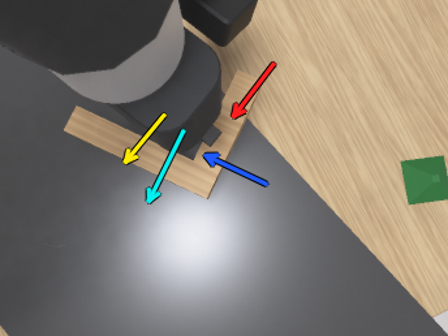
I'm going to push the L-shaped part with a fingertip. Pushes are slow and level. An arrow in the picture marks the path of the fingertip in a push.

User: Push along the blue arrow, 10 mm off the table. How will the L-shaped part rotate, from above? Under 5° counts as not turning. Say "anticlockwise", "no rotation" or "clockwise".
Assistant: no rotation

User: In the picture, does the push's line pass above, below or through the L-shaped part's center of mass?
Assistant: Through it

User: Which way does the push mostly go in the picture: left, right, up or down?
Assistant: left

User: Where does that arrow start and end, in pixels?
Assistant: From (266, 183) to (205, 155)
